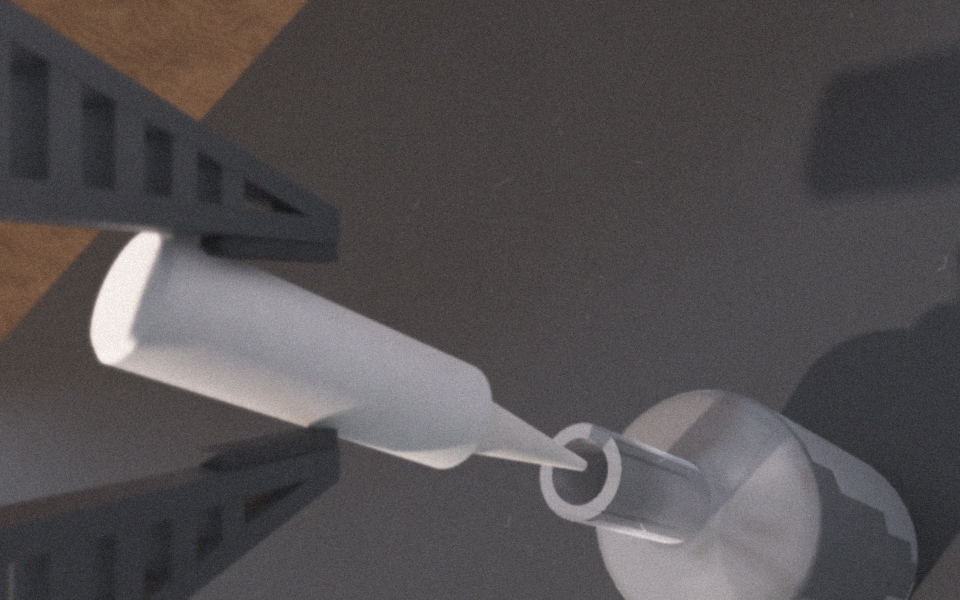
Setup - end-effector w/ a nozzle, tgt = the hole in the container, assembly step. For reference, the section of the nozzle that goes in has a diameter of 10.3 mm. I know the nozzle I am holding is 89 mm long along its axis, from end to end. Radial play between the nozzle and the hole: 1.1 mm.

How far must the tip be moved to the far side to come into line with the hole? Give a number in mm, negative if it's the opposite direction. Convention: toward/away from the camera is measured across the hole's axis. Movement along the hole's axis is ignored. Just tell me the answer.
0.5
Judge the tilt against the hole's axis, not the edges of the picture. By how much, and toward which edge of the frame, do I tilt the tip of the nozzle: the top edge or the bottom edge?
2° toward the top edge
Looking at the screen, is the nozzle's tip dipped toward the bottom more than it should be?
Yes
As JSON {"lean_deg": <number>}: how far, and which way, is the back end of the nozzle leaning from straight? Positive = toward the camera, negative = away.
{"lean_deg": -2}
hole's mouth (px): (579, 471)
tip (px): (582, 465)
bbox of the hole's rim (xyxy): [551, 437, 607, 505]
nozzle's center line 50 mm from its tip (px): (382, 388)
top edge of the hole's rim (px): (588, 438)
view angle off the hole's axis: 36 deg
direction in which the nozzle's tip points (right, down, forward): [0.66, 0.35, 0.66]
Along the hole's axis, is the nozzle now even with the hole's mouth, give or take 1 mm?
yes
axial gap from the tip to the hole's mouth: 0.2 mm
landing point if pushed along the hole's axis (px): (583, 465)
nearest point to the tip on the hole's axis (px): (578, 470)
